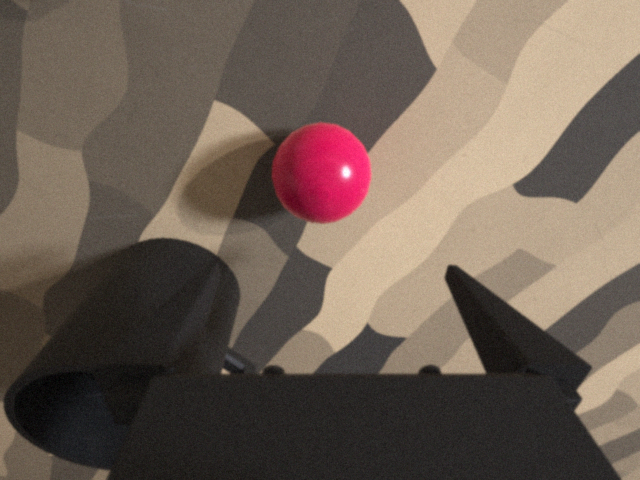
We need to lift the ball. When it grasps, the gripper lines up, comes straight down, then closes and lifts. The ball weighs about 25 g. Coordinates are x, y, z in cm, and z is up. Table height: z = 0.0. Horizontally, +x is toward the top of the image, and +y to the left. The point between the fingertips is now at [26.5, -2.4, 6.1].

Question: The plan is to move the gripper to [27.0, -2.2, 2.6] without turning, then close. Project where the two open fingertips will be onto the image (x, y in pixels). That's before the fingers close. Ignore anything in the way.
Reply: [230, 214] and [416, 216]

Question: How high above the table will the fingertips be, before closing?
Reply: 2.6 cm

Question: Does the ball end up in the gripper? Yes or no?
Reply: No

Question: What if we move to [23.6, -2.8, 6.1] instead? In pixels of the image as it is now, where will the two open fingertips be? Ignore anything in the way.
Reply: [238, 324] and [440, 325]

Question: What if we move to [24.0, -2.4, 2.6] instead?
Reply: [243, 266] and [412, 268]

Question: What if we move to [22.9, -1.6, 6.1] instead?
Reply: [212, 336] and [410, 337]

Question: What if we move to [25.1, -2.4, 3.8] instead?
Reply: [235, 263] and [423, 265]

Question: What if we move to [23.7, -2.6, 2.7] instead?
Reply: [246, 272] and [414, 274]

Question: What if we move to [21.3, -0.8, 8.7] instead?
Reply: [182, 418] and [400, 416]

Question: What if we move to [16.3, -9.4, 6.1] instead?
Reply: [380, 421] and [536, 420]
